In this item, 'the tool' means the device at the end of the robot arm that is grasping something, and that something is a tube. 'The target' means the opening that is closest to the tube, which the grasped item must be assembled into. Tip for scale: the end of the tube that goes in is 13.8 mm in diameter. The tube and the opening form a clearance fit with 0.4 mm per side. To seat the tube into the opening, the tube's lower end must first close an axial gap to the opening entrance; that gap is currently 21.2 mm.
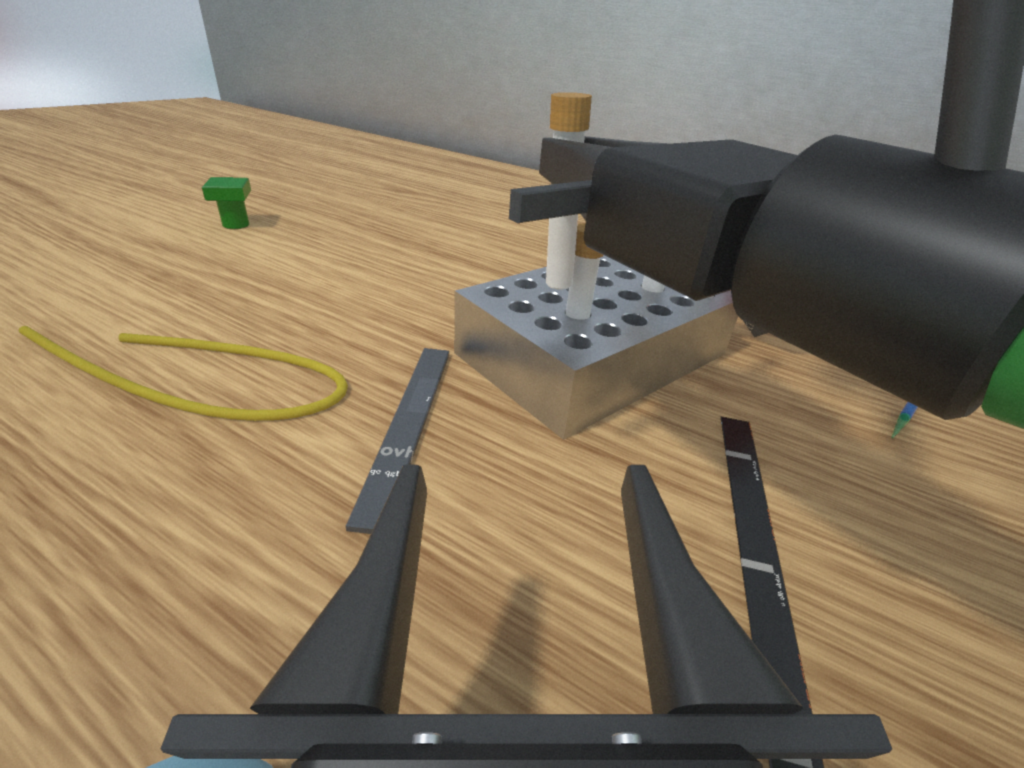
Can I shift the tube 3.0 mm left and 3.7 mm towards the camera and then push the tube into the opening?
Not yet. Swing the tube's back end 3.6 deg right, pivoting on its tip. Then make that move, and push it straight in.
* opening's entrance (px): (548, 323)
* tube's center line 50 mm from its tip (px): (565, 184)
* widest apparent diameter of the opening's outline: 27 px
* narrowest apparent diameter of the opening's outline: 13 px
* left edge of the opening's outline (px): (535, 321)
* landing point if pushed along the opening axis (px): (554, 320)
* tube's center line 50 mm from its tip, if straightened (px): (572, 184)
